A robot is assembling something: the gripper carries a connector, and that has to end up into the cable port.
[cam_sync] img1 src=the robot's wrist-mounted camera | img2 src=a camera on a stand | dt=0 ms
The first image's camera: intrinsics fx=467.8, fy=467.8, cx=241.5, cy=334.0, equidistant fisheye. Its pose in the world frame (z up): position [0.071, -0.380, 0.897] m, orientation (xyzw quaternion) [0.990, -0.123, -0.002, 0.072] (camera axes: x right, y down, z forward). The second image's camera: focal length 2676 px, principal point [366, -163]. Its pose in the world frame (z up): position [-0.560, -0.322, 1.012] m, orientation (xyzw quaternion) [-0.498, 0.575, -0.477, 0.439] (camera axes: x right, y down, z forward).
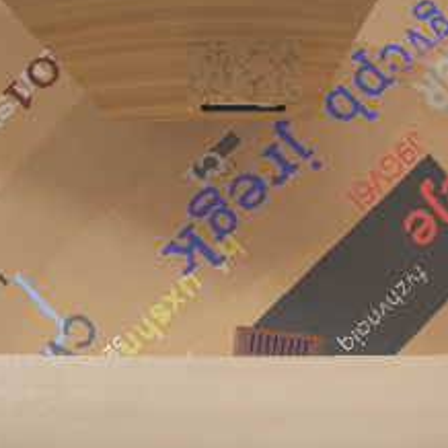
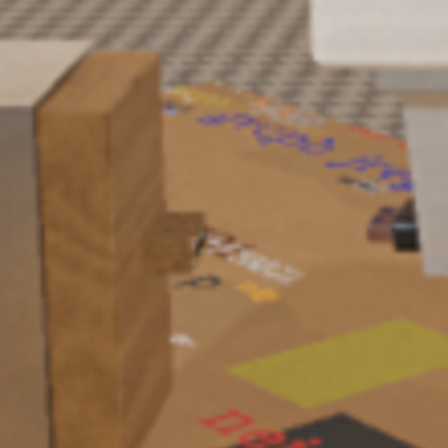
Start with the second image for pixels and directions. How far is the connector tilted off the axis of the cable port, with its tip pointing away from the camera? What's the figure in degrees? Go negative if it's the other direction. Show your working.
If it were straight, the connector would be seen about 83° from end-on
It's seen about 76° from end-on
Its back end leans 83 - 76 = 7° toward the camera, so its tip points away from the camera
Final answer: 7
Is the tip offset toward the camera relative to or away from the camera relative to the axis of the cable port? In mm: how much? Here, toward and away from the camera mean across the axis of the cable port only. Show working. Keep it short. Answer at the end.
The second image: tip at [374, 223], cable port at [199, 243]
The first image: tip at [279, 332], cable port at [243, 107]
Let g be the gap along the axis, d the offset away from the second image's camera, and s the offset downward in the second image
s ≈ -5.4 mm
In the second image it looks 43.3 mm out along the axis: 0.98 g + 0.19 d = 43.3
In the first image it looks 6.6 mm across the axis (right is positive): 0.95 d - 0.32 s = 6.6
Solving: g = 43.2 mm, d = 5.1 mm
Final answer: 5.1 mm away
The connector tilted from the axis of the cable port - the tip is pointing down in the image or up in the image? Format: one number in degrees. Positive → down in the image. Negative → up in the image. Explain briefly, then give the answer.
Tip at [374, 223]
10 mm back along its center line: [413, 225]
If it were straight, that would be at [414, 223]
The difference has a component of 1.4 px down in the image
At about 4.09 px/mm, that's 1.4 / 4.09 = 0.3 mm
Its back end leans asin(0.3 / 10) = 2° that way, so its tip points up in the image
Final answer: -2
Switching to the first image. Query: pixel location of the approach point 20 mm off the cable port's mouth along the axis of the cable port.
[243, 207]
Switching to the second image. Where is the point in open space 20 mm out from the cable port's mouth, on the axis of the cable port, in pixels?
[278, 244]
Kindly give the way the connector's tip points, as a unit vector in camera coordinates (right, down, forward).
[-0.97, -0.01, 0.25]
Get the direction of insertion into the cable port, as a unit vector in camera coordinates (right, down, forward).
[-0.99, 0.01, 0.13]
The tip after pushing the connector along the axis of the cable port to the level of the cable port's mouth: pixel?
[203, 221]
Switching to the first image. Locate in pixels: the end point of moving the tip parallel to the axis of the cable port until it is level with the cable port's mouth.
[279, 102]
